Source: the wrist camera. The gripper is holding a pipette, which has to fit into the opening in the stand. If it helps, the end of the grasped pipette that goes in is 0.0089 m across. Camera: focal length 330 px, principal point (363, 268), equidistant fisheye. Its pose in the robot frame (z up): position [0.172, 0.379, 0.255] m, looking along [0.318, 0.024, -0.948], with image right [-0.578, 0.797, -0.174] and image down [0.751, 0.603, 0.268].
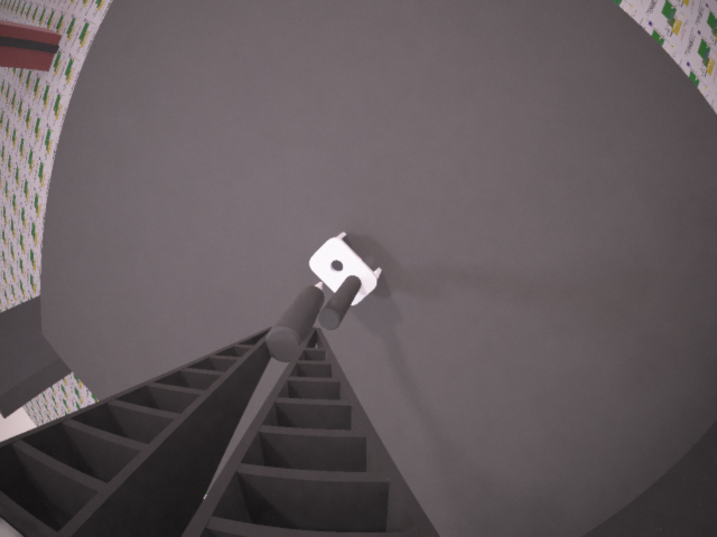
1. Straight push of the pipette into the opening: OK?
No. Swing the pipette's tail end 10° left and 7° down in the image, pivoting on its tip. Move the pipette 1 mm right and 1 mm up in the image. Then push it straight in.

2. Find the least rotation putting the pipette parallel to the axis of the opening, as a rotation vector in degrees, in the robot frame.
[4, 11, 0]

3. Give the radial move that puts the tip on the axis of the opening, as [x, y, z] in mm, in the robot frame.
[-0.9, 0.0, 0.0]
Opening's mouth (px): (336, 266)
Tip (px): (321, 283)
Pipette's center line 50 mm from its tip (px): (307, 305)
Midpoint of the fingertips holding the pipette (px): (295, 333)
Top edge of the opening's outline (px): (336, 259)
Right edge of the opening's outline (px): (343, 266)
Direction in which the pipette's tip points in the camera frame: [0.00, -0.16, 0.99]
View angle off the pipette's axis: 14°
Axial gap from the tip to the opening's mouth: 36 mm
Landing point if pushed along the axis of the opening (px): (336, 267)
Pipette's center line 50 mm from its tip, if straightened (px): (290, 315)
